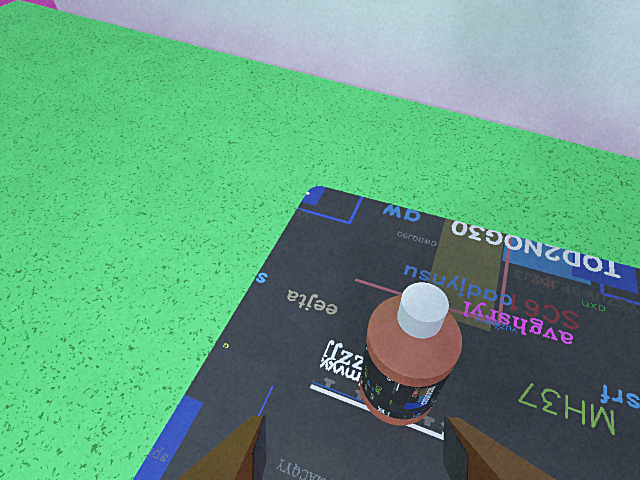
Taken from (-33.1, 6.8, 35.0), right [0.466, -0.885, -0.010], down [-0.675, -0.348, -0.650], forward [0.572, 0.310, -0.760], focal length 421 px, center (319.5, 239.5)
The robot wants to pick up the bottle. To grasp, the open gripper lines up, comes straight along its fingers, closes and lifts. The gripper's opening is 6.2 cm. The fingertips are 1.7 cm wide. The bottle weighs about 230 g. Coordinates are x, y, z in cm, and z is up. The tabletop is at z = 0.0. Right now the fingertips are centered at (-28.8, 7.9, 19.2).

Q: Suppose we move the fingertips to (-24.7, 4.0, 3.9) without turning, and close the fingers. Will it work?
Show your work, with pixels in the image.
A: Open fingertips: (375, 476) and (470, 477)
Their height above the table: 3.9 cm
Way in: clear.
Between the pads: nothing. They close 5.4 cm to the side of it.
Answer: No.

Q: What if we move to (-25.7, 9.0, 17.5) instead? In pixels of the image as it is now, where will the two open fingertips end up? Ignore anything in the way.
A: (286, 368) and (430, 369)

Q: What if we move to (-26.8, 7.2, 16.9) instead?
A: (312, 416) and (462, 418)

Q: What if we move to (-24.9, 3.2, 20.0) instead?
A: (433, 392) and (608, 393)
